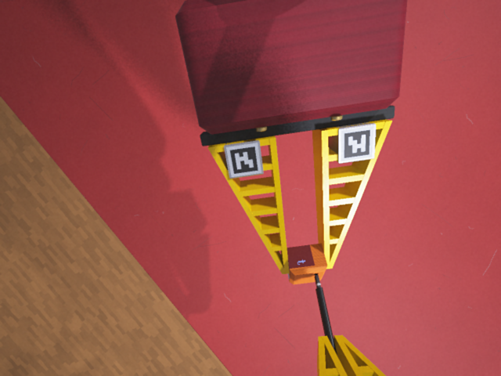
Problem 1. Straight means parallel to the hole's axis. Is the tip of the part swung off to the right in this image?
Yes.
